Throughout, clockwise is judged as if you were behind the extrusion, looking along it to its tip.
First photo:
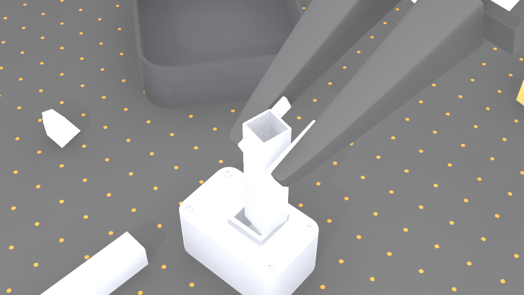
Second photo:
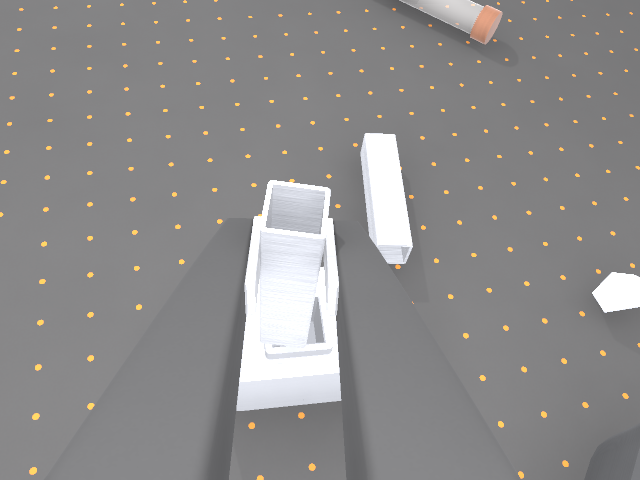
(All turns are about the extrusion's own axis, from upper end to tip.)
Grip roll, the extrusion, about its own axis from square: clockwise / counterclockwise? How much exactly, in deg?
6° clockwise
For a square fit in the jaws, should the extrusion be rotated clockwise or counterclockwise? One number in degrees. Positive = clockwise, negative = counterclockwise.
-6
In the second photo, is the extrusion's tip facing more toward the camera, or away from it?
Away
